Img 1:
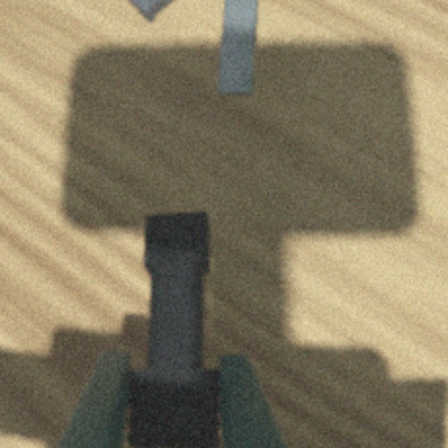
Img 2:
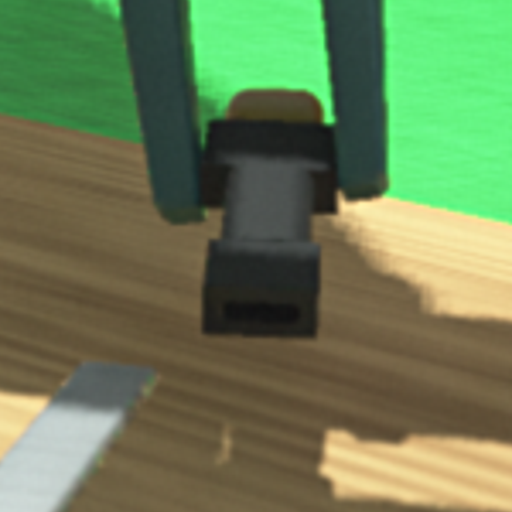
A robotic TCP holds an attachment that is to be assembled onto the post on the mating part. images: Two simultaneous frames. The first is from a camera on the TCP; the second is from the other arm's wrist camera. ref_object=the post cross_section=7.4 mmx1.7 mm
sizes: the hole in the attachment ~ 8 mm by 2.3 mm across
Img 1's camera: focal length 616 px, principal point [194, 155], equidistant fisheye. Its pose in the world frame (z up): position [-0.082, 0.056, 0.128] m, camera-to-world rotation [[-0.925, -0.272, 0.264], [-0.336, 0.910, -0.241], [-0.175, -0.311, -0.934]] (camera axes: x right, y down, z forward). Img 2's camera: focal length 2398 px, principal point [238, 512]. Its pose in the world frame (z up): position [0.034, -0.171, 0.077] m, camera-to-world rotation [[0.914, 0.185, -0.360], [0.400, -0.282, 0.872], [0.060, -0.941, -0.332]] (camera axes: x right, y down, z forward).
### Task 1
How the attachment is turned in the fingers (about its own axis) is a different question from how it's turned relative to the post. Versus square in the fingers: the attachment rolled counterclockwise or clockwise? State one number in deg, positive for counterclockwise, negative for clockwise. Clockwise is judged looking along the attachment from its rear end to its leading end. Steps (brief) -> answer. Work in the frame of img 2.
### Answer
Across its leading end, its midline runs from [201, 310] to [318, 315]
Square in the fingers, that would run from [202, 320] to [318, 305]
So it's rolled about 11° counterclockwise
Answer: +11
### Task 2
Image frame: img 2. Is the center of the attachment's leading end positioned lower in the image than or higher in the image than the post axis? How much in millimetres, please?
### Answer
Lower, 0.5 mm
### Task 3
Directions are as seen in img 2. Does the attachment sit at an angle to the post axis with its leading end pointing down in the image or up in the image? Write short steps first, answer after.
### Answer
Leading end at [260, 312]
50 mm back along its center line: [276, 114]
If it were straight, that would be at [323, 209]
The difference has a component of 96.6 px up in the image
At about 8.54 px/mm, that's 96.6 / 8.54 = 11.3 mm
Its rear end leans asin(11.3 / 50) = 13° that way, so its leading end points down in the image
Answer: Down
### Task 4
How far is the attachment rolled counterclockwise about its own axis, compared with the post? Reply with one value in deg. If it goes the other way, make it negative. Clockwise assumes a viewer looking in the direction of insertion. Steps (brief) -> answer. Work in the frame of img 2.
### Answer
Across its leading end, its midline runs from [201, 310] to [318, 315]
Matched to the post, that would run from [201, 309] to [318, 316]
So it's rolled about 0°
Answer: 0
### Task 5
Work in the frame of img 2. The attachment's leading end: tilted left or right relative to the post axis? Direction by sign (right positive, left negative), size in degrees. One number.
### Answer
+6
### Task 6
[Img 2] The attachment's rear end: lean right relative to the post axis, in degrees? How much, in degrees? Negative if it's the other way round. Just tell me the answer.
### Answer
-6
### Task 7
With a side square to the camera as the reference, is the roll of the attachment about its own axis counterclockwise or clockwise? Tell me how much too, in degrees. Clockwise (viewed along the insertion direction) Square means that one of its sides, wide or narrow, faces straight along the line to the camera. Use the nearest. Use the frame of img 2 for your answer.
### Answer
Clockwise, 2°
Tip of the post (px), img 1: [234, 94]
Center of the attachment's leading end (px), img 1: [178, 218]
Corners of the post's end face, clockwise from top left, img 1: [216, 92], [252, 93], [253, 96], [217, 95]
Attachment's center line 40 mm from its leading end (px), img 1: [174, 435]
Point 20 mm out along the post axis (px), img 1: [227, 192]
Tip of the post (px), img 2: [118, 373]
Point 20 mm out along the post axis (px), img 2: [161, 318]
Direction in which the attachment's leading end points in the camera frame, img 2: [-0.04, 0.53, -0.85]
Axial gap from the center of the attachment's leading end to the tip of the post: 25.5 mm
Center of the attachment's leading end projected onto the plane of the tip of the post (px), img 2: [216, 383]
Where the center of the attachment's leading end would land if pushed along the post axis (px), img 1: [191, 93]
